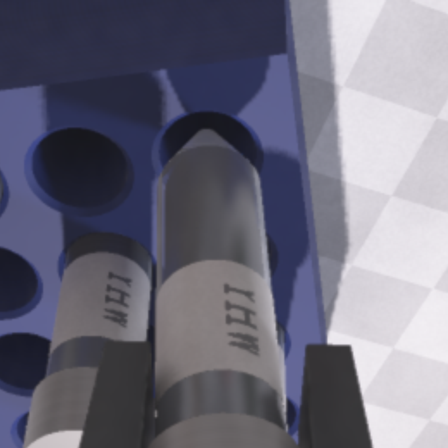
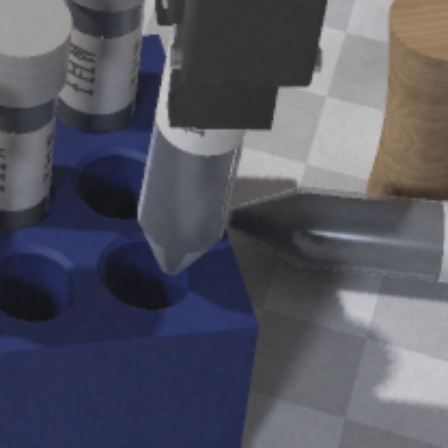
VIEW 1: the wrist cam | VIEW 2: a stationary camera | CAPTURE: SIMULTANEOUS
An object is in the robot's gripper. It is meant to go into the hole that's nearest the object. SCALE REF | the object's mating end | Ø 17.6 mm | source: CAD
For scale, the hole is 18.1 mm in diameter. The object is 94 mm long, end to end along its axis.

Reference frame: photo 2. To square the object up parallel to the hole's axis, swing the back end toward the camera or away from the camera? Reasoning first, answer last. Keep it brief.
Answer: If it were straight, the object would be seen about 41° from end-on
It's seen about 39° from end-on
Its back end leans 41 - 39 = 2° toward the camera, so its leading end points away from the camera
Answer: away
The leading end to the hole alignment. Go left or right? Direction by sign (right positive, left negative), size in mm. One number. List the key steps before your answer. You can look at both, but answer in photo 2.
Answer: Leading end at (171,266), hole at (147,271)
Gap along the axis ≈ 1.3 mm
Pushed straight in, it lands at (170,271)
Its miss has a component of 23.2 px right
Scale that way ≈ 4.96 px/mm
Offset = 23.2 / 4.96 = 4.7 mm
Answer: -4.7
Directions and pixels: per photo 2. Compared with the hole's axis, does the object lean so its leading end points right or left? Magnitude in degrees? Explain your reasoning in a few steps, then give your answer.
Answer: Leading end at (171,266)
30 mm back along its center line: (190,173)
If it were straight, that would be at (183,167)
The difference has a component of 7.8 px right
At about 5.13 px/mm, that's 7.8 / 5.13 = 1.5 mm
Its back end leans asin(1.5 / 30) = 3° that way, so its leading end points left
Answer: left, 3°
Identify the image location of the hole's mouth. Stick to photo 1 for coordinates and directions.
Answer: (207,157)
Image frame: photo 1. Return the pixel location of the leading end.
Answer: (206,139)
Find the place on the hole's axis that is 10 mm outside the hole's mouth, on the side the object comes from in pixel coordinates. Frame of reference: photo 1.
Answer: (206,190)
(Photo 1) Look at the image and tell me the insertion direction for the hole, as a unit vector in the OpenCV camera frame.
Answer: [0.02, -0.74, 0.67]
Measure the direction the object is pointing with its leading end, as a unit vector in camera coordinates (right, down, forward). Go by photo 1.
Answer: [-0.03, -0.72, 0.70]
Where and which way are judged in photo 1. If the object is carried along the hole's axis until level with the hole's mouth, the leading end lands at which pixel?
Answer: (206,135)
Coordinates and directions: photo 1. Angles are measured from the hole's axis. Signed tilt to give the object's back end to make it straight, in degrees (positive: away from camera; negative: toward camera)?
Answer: +3°
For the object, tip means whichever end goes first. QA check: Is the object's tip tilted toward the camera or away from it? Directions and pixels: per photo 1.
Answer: The tip is tilted 3° away from the camera.
